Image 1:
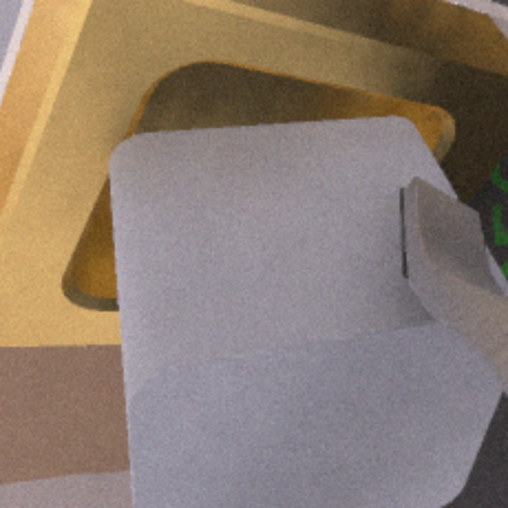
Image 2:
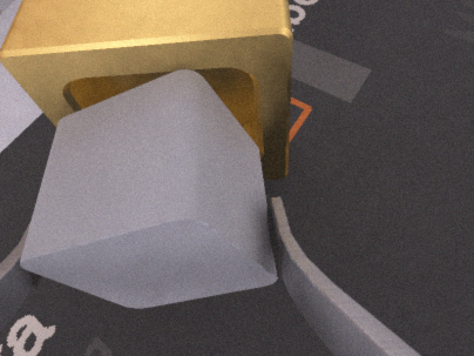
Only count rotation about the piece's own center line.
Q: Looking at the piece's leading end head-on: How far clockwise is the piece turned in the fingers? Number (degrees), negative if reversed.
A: 26
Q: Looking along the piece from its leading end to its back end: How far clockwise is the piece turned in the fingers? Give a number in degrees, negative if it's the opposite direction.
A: 26
